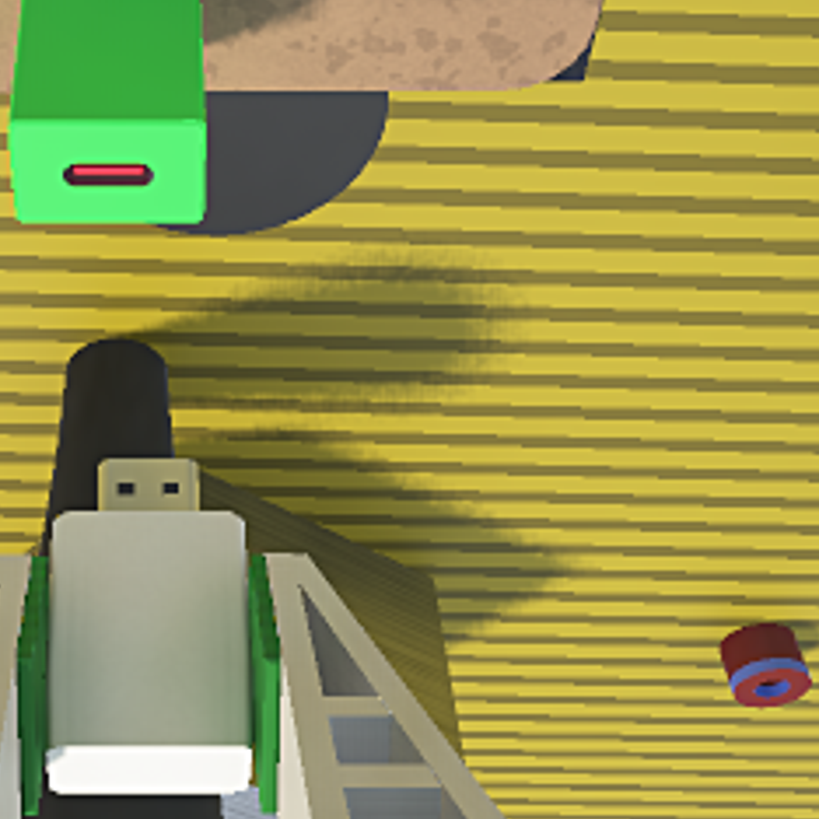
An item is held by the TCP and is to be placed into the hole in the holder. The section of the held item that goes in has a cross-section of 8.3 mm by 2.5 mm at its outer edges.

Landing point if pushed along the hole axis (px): (147, 210)
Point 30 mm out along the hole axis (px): (102, 413)
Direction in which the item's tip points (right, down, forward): [-0.01, -0.71, 0.71]
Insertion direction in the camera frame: [-0.01, -0.69, 0.72]
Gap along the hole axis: 31.9 mm
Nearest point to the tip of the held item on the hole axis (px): (101, 430)
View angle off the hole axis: 40°
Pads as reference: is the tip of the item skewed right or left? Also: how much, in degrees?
0°
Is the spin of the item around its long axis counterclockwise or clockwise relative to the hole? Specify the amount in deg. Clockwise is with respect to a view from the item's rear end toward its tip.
0°
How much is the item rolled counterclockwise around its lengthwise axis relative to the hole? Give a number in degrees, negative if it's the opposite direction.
0
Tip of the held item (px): (148, 465)
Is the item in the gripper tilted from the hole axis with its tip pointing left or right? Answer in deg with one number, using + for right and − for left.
0
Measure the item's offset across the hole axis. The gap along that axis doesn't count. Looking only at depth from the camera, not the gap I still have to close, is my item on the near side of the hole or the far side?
It's on the far side.
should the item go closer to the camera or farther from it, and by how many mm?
closer to the camera, 4.5 mm
